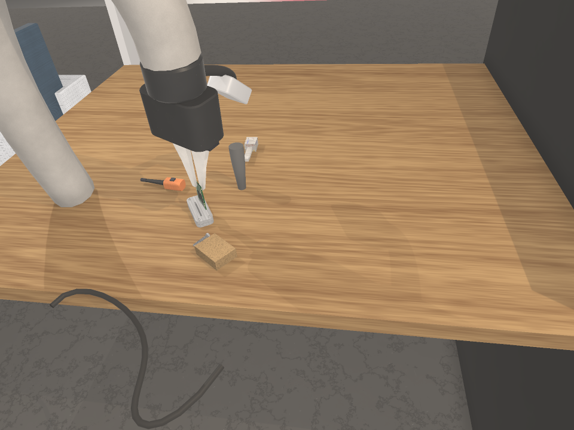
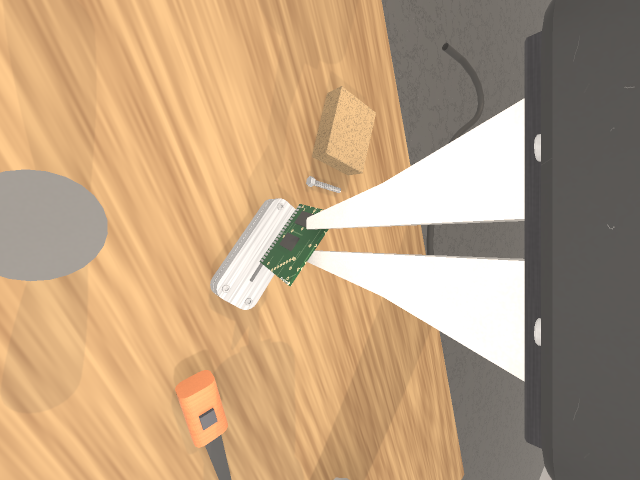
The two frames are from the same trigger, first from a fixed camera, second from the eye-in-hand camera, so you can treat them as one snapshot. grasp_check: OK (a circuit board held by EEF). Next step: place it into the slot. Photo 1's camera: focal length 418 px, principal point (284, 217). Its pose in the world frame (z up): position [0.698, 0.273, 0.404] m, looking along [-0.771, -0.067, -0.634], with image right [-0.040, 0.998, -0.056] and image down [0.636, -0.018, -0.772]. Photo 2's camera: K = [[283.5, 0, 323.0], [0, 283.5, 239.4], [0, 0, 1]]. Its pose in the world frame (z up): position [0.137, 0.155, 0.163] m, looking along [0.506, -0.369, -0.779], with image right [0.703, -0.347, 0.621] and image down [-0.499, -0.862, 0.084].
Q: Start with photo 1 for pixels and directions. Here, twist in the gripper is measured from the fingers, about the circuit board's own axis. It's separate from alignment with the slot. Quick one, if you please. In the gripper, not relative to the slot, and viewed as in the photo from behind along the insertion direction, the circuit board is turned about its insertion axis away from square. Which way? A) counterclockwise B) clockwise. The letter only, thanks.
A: B

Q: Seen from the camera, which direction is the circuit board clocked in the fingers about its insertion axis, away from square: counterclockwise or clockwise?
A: clockwise

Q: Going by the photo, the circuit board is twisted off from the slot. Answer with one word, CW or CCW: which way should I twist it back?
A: CW

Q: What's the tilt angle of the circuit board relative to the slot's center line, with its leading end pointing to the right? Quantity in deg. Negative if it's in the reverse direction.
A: +1

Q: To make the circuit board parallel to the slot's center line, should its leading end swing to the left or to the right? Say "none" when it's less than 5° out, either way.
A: none

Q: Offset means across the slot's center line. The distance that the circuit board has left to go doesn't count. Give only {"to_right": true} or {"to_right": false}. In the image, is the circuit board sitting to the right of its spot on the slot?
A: {"to_right": true}

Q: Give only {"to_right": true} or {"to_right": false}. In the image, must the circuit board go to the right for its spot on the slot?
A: {"to_right": false}

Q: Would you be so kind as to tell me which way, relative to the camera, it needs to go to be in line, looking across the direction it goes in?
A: Away from the camera

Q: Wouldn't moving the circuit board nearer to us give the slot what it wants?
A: No

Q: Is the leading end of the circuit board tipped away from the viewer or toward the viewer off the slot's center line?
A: toward

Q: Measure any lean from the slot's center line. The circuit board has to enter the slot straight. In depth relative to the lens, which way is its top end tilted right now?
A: Away from the lens
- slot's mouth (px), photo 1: (198, 208)
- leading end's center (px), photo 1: (202, 204)
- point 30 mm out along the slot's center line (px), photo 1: (194, 193)
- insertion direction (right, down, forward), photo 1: [0.06, 0.77, 0.63]
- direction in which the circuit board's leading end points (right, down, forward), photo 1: [0.12, 0.86, 0.50]
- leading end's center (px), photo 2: (280, 232)
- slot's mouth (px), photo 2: (269, 252)
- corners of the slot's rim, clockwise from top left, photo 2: (285, 223), (287, 226), (252, 282), (249, 280)
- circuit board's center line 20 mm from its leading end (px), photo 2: (296, 240)
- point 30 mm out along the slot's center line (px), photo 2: (296, 259)
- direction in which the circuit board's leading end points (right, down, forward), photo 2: [-0.53, -0.22, 0.82]
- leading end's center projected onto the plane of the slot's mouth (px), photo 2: (269, 231)
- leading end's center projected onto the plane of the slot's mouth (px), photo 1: (204, 211)
